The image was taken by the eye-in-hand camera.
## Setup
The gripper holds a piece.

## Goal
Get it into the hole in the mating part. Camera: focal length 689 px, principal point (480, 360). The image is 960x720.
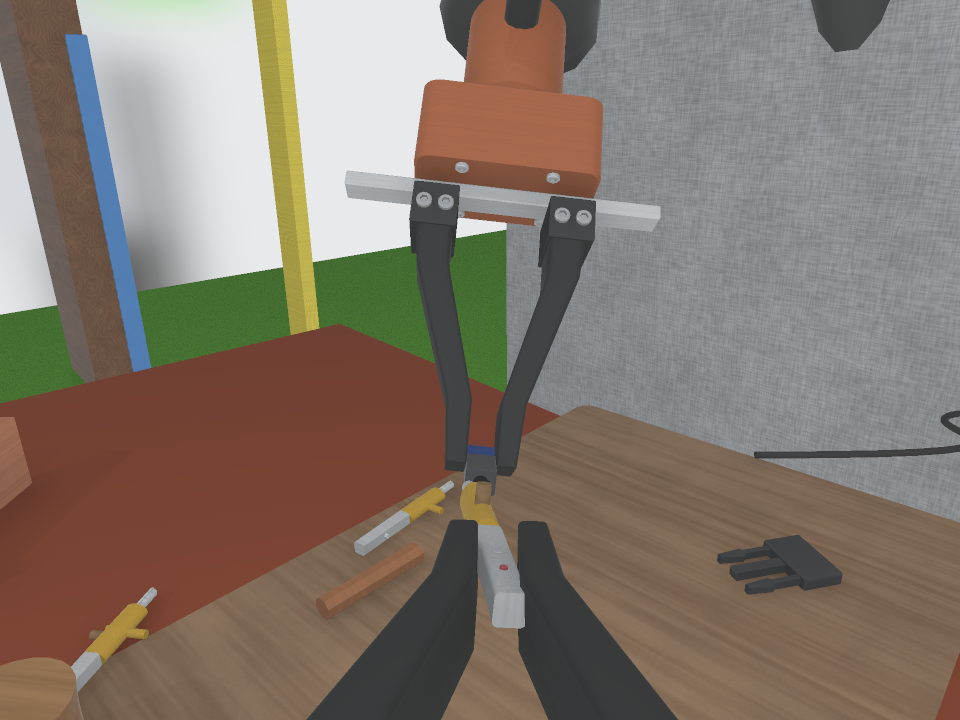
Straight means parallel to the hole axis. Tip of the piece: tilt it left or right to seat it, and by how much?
Right by 6°
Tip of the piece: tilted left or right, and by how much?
Left by 6°
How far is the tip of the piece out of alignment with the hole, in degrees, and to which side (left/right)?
6 degrees, left
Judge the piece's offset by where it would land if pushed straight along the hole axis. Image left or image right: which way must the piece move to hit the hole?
Image right
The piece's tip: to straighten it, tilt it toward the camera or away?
Toward, by 4°.
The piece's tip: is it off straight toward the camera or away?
Away, by 4°.
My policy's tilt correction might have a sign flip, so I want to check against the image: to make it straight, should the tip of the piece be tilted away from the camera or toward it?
The tip should be tilted toward the camera.
